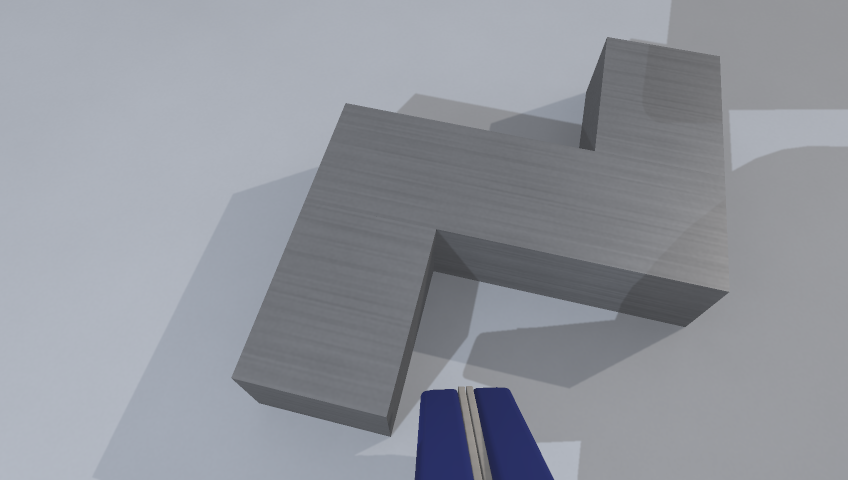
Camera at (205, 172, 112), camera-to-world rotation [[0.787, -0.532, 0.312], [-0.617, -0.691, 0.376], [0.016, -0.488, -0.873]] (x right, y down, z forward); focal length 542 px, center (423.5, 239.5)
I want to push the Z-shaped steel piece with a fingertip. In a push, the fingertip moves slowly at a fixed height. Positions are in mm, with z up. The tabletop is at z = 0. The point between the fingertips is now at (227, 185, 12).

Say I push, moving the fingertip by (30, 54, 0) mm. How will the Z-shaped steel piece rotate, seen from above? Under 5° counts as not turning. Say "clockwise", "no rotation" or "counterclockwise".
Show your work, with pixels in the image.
The push goes from (464, 400) to (414, 141).
In the image, it goes mostly up.
The center of mass is at (512, 212). Projected to the push's height, it's at (513, 208).
The push's line passes left of the center of mass.
Pushing up, left of the center of mass, turns it clockwise.
Answer: clockwise
